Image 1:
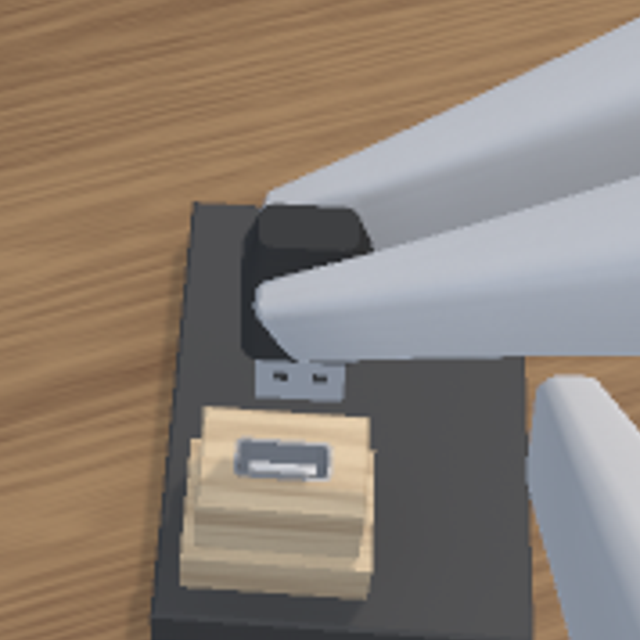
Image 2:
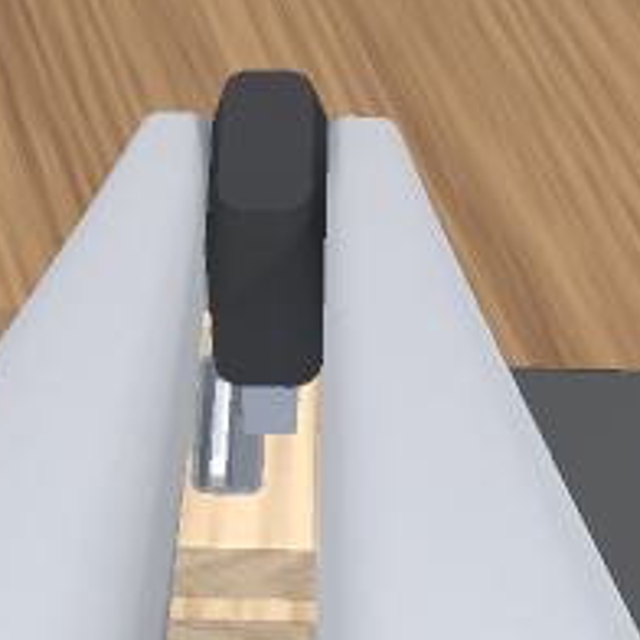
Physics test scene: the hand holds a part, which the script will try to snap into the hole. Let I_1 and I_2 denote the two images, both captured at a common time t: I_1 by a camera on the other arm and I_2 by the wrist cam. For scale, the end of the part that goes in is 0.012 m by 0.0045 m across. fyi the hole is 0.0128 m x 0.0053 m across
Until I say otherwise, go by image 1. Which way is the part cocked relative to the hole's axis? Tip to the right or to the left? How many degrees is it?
right, 1 deg

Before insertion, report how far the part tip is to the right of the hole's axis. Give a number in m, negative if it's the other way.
0.001

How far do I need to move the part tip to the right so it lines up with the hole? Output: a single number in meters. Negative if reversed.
-0.001

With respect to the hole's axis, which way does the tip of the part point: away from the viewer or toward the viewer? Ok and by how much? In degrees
0 deg

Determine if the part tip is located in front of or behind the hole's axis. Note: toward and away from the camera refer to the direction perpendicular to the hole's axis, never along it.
behind

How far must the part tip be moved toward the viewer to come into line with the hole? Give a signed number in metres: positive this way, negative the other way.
0.004
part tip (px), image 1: (298, 386)
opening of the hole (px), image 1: (283, 459)
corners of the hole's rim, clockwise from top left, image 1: (239, 440), (328, 446), (327, 478), (237, 472)
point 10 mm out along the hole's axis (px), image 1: (286, 422)
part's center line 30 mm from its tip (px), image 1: (307, 253)
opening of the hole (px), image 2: (230, 423)
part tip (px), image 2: (272, 372)
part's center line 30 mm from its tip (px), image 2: (267, 179)
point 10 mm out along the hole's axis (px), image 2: (226, 373)
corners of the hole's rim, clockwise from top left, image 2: (205, 360), (261, 361), (255, 488), (197, 487)
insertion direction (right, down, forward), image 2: [-0.02, 0.56, 0.83]
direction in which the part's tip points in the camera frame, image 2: [-0.02, 0.57, 0.82]
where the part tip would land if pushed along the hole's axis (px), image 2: (274, 437)
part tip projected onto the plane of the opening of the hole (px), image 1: (294, 435)

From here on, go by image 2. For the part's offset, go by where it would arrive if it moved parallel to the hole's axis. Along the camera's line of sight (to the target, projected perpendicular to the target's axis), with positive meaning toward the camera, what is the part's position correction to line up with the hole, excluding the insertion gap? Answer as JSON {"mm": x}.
{"mm": -2}

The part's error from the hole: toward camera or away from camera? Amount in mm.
Toward camera, 2 mm.
